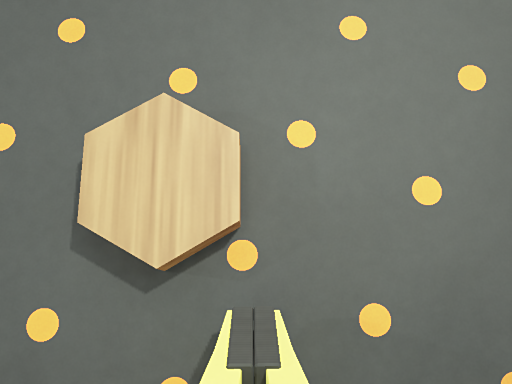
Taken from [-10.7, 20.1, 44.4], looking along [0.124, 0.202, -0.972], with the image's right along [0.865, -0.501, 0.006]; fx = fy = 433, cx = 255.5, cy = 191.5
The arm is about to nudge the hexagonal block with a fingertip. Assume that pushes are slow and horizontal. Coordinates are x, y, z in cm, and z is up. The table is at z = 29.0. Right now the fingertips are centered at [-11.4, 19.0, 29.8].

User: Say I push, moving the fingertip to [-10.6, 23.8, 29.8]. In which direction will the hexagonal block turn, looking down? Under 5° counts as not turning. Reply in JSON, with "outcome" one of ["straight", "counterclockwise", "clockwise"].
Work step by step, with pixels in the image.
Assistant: The push goes from [253, 341] to [203, 199].
In the image, it goes mostly up.
The center of mass is at [164, 181].
The push's line passes right of the center of mass.
Pushing up, right of the center of mass, turns it counterclockwise.
Answer: {"outcome": "counterclockwise"}

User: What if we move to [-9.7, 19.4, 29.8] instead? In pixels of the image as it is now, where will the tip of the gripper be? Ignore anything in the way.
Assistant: [291, 302]

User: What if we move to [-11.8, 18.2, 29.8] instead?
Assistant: [255, 370]
